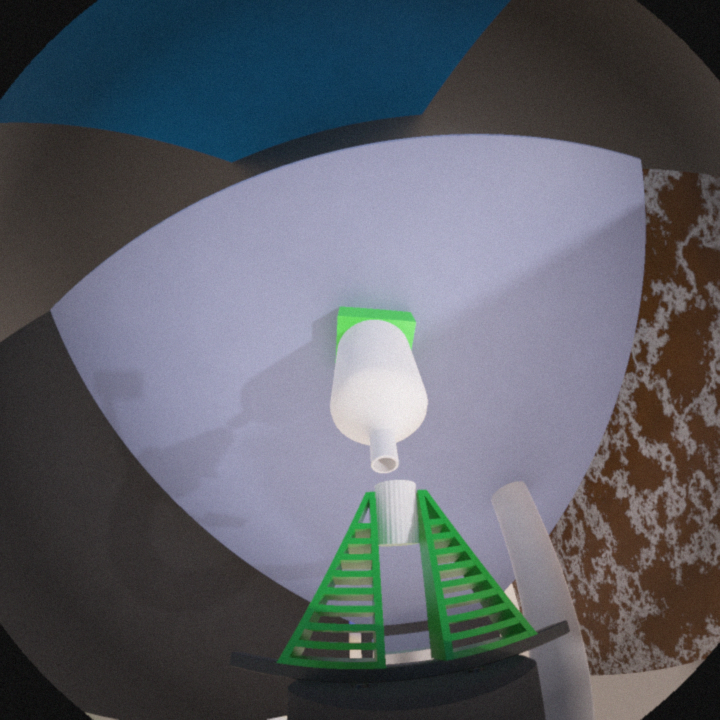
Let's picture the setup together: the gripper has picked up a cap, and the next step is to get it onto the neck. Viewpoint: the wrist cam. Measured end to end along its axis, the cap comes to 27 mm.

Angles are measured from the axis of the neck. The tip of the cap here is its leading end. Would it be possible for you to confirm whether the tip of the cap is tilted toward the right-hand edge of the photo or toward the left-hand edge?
It is tilted toward the right-hand edge.
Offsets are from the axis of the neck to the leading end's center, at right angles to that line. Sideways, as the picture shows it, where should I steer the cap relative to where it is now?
Further left
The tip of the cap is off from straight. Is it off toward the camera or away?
toward
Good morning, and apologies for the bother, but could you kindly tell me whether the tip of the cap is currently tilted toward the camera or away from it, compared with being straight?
Toward
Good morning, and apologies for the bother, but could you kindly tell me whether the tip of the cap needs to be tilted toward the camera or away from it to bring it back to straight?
Away
